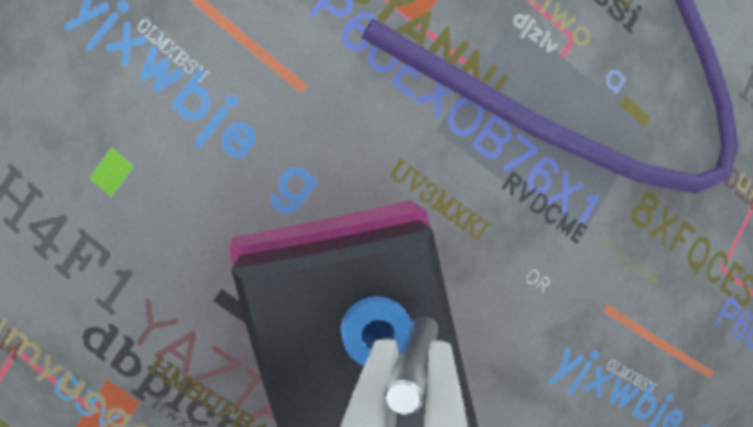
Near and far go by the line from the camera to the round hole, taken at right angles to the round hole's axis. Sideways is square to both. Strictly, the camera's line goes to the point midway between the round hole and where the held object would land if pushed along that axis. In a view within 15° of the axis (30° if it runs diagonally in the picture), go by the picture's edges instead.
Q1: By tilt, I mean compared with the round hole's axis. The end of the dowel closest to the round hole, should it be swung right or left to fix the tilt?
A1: It should be swung left.
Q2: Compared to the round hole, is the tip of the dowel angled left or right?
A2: Right.
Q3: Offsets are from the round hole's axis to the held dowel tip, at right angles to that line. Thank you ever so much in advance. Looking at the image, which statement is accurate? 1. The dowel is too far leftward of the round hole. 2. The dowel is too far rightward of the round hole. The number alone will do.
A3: 2
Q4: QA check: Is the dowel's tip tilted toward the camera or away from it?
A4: The tip is tilted 9° away from the camera.
